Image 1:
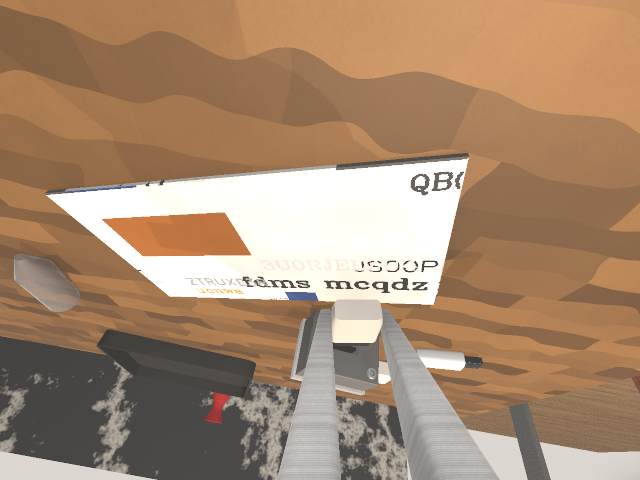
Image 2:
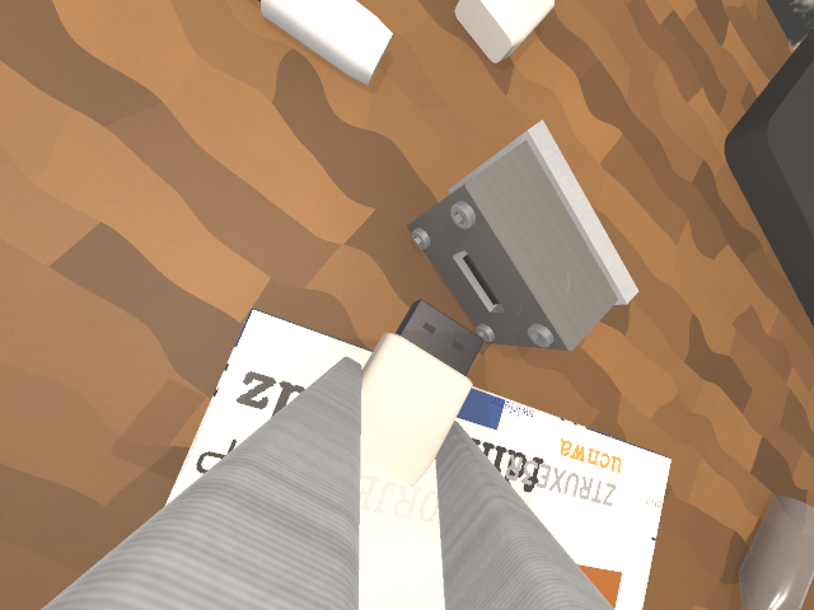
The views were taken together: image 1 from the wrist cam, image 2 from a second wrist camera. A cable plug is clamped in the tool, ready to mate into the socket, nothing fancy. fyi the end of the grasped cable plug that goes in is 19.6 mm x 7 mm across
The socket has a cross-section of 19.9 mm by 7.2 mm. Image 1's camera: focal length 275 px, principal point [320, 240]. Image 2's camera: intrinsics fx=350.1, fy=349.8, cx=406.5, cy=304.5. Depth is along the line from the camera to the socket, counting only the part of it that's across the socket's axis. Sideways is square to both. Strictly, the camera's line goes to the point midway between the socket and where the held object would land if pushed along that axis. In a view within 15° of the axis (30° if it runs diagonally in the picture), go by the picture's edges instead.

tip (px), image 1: [351, 339]
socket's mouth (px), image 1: [344, 345]
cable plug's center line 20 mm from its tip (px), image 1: [354, 325]
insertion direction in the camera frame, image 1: [-0.34, 0.56, 0.76]
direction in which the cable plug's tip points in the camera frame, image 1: [0.00, 0.65, 0.76]
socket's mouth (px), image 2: [478, 283]
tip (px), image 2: [448, 320]
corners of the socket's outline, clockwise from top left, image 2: [451, 255], [465, 250], [505, 312], [489, 312]
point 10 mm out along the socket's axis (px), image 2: [452, 305]
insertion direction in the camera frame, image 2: [0.73, -0.60, 0.32]
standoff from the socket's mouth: 14 mm
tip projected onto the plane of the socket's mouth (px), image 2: [484, 289]
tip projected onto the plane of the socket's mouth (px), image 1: [341, 346]

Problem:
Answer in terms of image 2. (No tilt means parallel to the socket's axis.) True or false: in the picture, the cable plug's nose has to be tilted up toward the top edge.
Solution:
False

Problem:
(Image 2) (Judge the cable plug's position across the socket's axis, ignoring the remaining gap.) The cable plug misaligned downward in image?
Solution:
Yes

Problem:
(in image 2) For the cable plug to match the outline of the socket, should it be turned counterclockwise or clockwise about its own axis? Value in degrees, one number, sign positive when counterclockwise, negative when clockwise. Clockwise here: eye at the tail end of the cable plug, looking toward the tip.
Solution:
-8

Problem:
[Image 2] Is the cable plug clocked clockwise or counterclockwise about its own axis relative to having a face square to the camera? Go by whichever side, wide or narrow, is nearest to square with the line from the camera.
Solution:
clockwise

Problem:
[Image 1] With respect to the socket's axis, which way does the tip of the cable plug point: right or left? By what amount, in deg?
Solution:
20° right

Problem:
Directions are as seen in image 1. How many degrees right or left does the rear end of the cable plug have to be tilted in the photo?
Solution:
20° right.

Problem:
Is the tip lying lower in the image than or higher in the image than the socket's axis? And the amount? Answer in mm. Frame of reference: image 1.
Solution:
1 mm lower

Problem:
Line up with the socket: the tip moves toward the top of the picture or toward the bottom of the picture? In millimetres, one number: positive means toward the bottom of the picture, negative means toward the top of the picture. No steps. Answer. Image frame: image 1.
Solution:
-1
